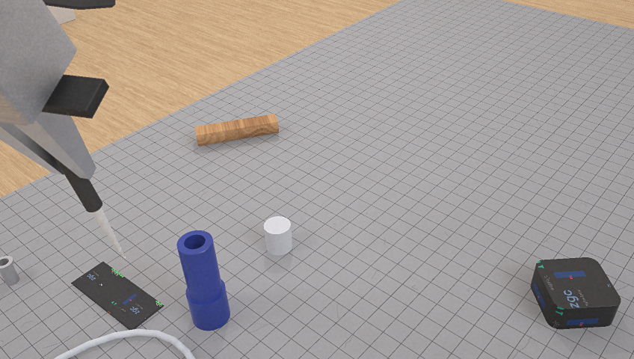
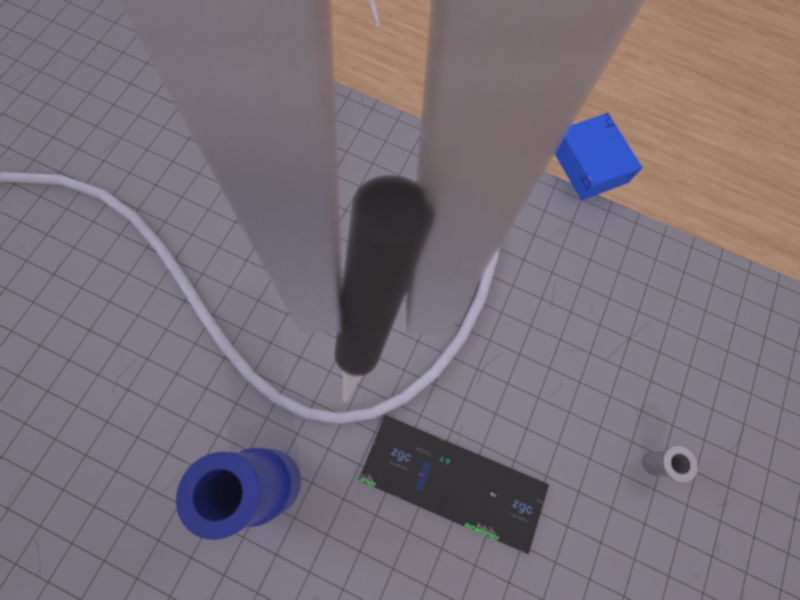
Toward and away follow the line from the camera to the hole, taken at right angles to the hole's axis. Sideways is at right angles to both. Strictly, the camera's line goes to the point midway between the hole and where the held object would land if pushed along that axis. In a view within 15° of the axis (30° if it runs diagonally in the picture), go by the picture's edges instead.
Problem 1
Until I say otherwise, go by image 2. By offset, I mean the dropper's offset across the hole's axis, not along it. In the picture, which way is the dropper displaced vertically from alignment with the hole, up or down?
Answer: Up
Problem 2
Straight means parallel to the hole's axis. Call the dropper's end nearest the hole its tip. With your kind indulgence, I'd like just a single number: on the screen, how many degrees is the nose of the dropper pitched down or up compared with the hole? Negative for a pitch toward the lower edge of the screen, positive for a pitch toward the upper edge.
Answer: -6°
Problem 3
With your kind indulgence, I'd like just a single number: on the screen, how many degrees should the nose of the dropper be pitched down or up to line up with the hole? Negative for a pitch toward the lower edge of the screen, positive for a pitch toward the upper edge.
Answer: +6°
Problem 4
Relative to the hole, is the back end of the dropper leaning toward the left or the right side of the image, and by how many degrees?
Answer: Toward the right side, 6 degrees
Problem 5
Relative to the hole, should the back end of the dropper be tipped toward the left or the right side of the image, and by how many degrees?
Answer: Toward the left side, 6 degrees
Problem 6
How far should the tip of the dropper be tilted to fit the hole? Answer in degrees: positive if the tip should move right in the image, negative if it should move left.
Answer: +6°
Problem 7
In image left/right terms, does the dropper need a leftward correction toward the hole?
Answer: Yes
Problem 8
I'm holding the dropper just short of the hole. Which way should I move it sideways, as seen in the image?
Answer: Left.
